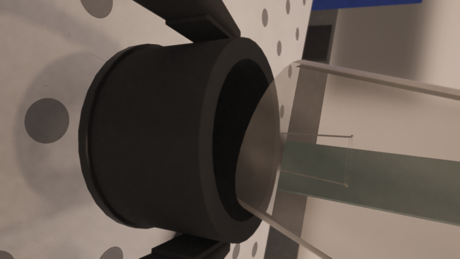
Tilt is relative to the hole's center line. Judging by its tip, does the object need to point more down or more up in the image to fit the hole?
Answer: down

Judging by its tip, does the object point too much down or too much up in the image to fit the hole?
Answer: up

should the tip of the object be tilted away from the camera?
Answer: no

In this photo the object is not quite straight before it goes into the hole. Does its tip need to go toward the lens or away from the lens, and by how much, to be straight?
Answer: Toward the lens, 4°

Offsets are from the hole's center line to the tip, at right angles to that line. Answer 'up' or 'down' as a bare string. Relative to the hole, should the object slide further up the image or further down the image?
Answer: down
